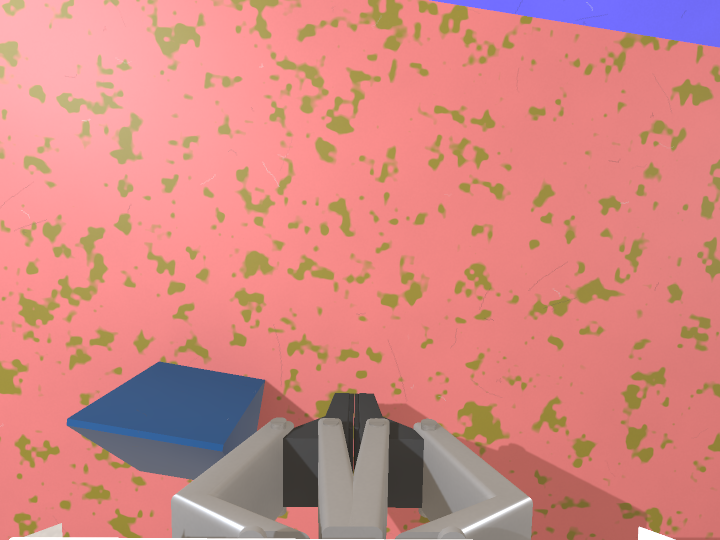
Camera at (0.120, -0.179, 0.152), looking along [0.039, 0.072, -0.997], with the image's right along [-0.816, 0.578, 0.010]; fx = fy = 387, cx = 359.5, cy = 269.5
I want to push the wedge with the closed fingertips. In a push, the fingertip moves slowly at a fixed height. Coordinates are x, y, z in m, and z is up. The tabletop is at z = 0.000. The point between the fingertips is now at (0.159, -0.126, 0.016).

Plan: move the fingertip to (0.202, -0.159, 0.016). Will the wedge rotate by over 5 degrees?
Yes.
